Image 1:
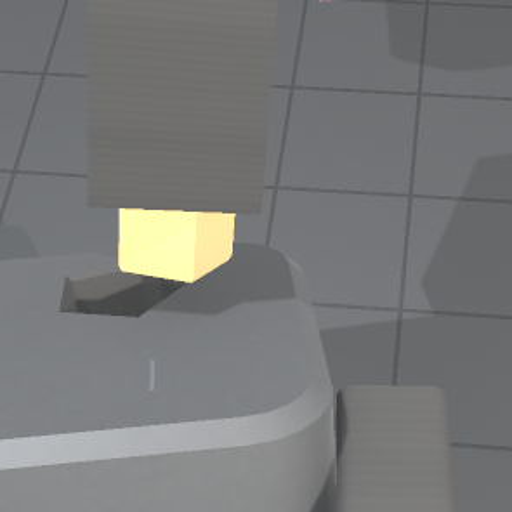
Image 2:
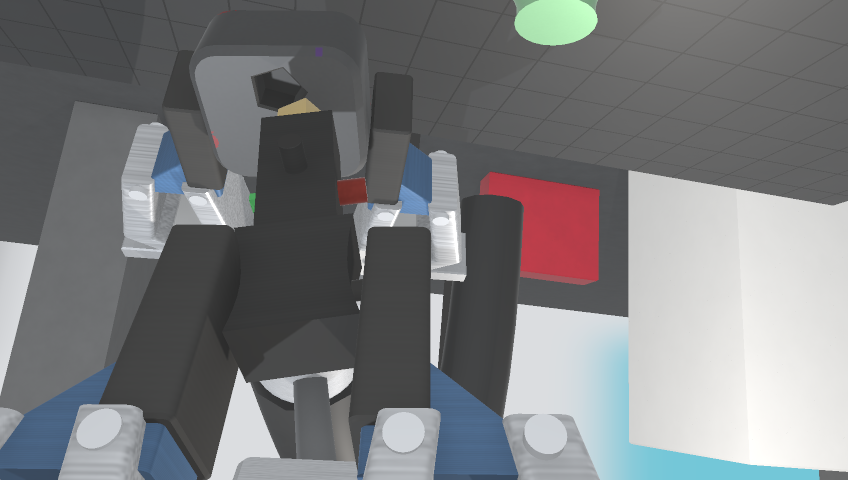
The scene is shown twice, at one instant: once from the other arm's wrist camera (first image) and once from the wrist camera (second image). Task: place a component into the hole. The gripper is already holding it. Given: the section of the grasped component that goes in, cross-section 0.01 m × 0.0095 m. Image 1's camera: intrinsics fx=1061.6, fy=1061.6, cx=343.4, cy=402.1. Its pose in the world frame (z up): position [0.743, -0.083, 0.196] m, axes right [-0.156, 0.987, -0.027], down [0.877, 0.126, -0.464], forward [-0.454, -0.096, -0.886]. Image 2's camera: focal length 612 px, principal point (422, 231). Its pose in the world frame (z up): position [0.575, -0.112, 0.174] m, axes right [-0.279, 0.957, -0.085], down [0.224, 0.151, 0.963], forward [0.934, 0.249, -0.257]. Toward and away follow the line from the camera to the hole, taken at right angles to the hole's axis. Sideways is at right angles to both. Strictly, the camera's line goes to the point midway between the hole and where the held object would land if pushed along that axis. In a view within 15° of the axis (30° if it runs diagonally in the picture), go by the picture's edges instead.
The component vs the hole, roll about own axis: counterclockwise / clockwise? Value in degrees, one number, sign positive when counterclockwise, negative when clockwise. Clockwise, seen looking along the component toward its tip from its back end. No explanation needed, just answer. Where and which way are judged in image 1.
3
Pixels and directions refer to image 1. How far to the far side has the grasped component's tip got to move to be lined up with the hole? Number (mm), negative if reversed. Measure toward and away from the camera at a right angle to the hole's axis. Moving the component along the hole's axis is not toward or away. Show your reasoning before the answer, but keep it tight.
Image 1: tip at (169, 257), hole at (118, 288)
Image 2: tip at (302, 118), hole at (278, 92)
Let g be the gap along the axis, d the offset away from image 1's camera, and s the offset to the right in image 1
s ≈ 4.7 mm
In image 1 it looks 2.0 mm out along the axis: 0.9 g + 0.44 d - 0.01 s = 2.0
In image 2 it looks 3.4 mm out along the axis: 0.58 g - 0.72 d - 0.38 s = 3.4
Solving: g = 4.2 mm, d = -3.9 mm
=> 3.9
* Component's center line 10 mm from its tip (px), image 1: (174, 143)
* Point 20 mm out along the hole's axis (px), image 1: (83, 62)
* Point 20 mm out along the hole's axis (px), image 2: (259, 153)
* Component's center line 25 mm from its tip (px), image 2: (301, 200)
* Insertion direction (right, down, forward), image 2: [0.01, -0.72, 0.70]
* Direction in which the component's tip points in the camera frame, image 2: [-0.13, -0.71, 0.70]
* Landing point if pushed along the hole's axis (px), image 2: (305, 106)
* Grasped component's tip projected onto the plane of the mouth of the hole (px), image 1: (175, 301)
